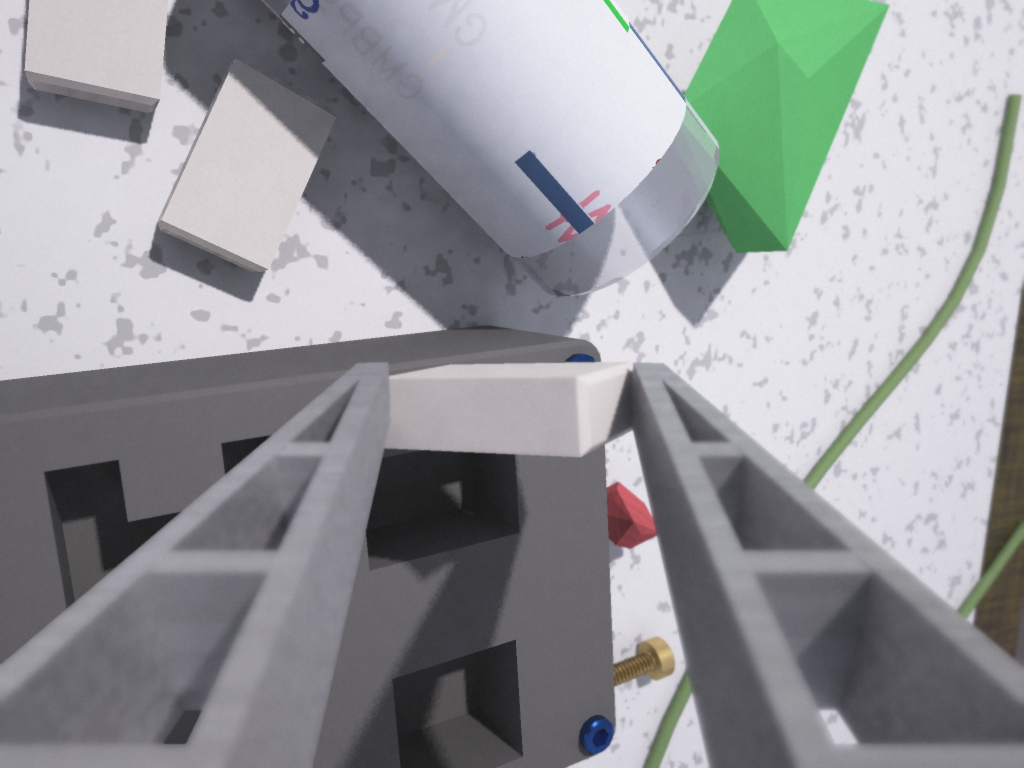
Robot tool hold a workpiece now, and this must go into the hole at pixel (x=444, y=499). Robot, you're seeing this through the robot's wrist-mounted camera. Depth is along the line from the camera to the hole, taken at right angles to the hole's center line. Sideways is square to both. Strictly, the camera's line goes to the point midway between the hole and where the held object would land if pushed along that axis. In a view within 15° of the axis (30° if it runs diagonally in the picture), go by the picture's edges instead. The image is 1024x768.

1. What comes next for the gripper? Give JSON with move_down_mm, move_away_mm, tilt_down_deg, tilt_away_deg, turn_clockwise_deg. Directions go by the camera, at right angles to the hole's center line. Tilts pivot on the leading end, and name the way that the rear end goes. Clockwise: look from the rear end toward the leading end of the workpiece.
{"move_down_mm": 10.1, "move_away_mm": 15.9, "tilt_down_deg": 21, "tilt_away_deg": -27, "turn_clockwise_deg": -3}
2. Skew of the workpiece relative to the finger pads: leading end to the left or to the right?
Left
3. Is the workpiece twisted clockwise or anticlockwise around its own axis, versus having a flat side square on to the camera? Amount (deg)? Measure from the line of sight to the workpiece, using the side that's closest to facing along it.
Anticlockwise, 9°
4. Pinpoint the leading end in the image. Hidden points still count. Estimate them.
(411, 403)
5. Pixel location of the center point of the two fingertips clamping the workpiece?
(510, 388)
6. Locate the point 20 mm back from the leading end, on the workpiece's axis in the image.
(537, 404)
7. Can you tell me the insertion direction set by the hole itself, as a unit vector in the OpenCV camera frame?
[-0.47, -0.13, 0.87]
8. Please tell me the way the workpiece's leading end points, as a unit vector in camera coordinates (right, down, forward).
[-0.88, 0.01, 0.48]
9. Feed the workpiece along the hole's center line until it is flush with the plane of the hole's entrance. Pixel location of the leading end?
(394, 396)
